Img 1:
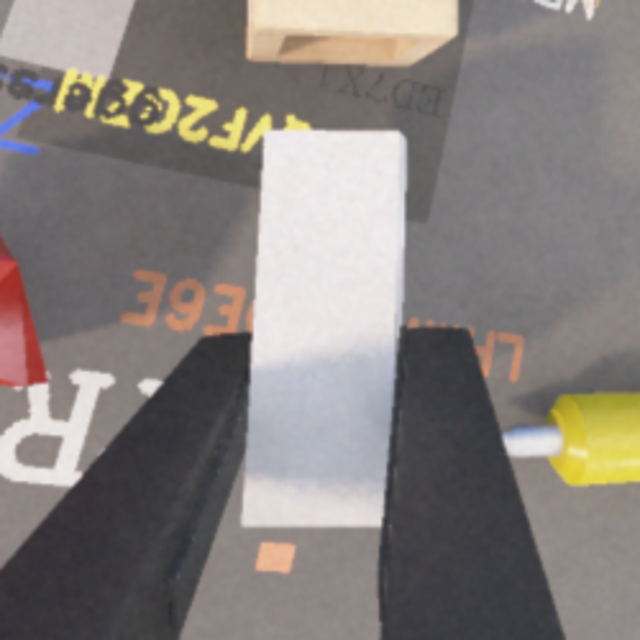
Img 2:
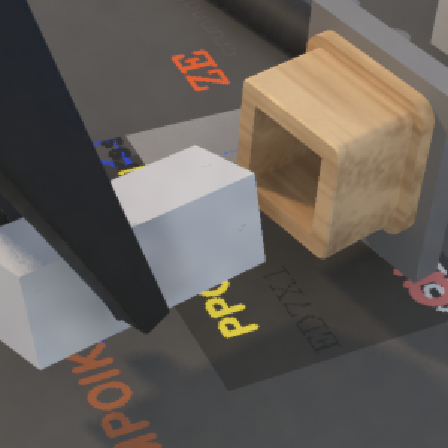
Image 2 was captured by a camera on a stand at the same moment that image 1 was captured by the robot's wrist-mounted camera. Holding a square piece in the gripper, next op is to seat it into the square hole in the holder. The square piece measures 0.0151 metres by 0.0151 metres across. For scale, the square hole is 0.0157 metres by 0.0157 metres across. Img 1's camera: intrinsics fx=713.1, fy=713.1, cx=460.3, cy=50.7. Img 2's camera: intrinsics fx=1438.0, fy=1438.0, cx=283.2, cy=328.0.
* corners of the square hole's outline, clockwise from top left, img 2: (255, 105), (321, 157), (310, 235), (248, 182)
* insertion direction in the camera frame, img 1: [-0.02, -0.98, 0.18]
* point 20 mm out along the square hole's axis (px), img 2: (183, 218)
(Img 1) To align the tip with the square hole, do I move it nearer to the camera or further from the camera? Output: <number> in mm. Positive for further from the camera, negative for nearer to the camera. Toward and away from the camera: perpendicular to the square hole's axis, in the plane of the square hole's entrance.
-1
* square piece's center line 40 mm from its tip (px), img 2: (5, 304)
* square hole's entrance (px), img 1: (345, 49)
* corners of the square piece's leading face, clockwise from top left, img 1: (265, 130), (399, 131), (406, 140), (293, 139)
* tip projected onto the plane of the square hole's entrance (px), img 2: (282, 178)
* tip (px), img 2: (230, 203)
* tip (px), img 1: (341, 135)
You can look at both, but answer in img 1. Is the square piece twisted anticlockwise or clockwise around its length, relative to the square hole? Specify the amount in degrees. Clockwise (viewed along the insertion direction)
anticlockwise, 17°
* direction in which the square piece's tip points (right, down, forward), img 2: [0.77, -0.40, 0.49]
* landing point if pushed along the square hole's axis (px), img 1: (342, 51)
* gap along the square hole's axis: 11 mm
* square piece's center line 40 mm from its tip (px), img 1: (327, 490)
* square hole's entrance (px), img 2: (283, 170)
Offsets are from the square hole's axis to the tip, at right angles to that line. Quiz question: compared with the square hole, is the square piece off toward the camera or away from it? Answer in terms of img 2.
Away from it
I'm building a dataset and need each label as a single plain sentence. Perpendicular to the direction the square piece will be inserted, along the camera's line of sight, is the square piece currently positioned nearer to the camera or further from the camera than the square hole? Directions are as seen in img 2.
It is positioned further from the camera.
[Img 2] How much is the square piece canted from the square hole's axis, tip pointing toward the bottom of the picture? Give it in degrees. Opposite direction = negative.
1
